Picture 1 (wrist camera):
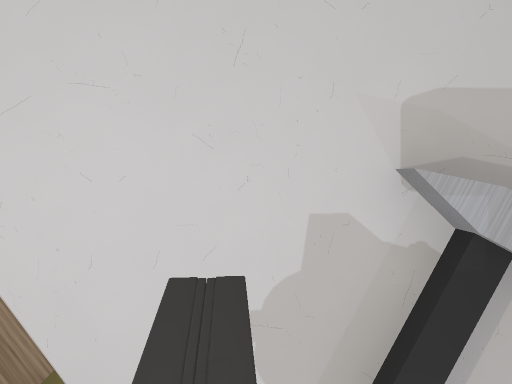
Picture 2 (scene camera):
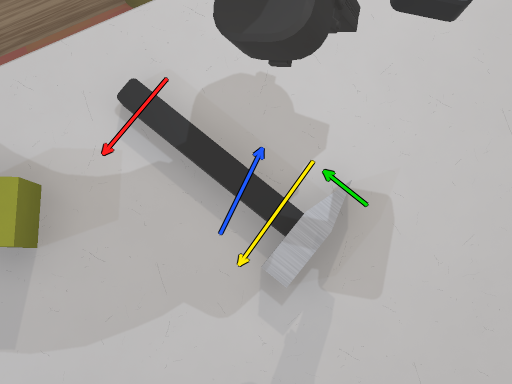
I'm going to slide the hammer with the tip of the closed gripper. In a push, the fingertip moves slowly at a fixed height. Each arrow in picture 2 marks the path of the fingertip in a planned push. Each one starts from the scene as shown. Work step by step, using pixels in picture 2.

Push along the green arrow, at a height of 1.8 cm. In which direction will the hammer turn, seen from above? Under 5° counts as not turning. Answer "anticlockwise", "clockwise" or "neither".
Center of mass: (294, 229)
Path: (366, 204) to (324, 171)
Looking along the push, its line passes 5.2 cm right of the center of mass.
Pushing on the right turns it counterclockwise.
Answer: anticlockwise

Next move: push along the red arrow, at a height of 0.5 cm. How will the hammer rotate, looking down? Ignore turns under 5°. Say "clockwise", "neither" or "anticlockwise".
Center of mass: (294, 229)
Path: (166, 79) to (103, 153)
Looking along the push, its line passes 16.4 cm right of the center of mass.
Pushing on the right turns it counterclockwise.
Answer: anticlockwise

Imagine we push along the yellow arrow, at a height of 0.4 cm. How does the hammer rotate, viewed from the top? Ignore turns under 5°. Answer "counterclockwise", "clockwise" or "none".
Center of mass: (294, 229)
Path: (312, 162) to (239, 264)
Looking along the push, its line passes 2.0 cm right of the center of mass.
Pushing on the right turns it counterclockwise.
Answer: counterclockwise
